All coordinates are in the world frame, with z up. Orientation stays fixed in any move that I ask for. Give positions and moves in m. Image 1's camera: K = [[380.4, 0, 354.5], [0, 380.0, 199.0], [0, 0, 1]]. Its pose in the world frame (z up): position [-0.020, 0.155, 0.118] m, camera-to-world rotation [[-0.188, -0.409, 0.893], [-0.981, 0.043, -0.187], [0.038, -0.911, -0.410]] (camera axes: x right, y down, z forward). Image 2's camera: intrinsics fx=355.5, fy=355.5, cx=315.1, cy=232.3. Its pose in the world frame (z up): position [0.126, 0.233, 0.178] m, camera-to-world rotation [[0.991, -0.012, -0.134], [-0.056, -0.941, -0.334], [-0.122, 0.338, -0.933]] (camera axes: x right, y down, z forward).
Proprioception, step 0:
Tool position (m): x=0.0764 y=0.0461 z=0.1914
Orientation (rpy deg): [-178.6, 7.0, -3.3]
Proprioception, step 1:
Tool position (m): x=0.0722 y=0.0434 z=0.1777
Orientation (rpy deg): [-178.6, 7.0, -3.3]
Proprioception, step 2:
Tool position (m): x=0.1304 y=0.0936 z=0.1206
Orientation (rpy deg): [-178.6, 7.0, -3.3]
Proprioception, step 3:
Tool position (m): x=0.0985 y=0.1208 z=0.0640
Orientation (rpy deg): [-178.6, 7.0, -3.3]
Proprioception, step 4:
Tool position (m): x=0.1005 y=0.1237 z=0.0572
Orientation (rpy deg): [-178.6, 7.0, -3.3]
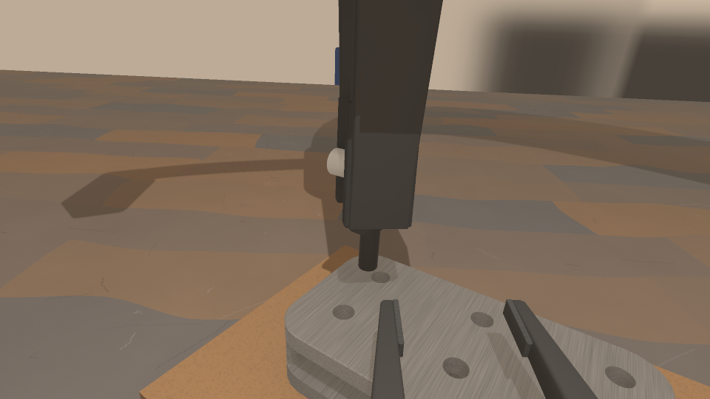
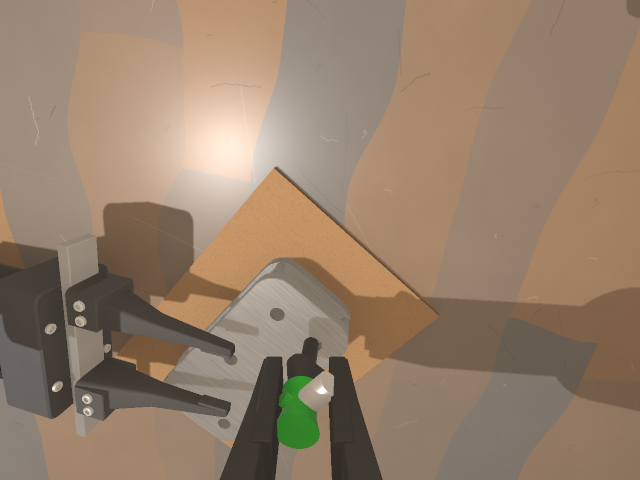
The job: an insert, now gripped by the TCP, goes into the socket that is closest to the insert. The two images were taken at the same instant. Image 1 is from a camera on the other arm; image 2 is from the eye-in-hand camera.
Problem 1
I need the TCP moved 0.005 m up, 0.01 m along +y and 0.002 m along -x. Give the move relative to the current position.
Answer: x=-0.0020 y=0.0100 z=0.0050
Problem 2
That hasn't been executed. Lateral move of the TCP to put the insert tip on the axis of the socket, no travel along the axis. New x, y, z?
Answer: x=0.1010 y=0.1180 z=0.0572
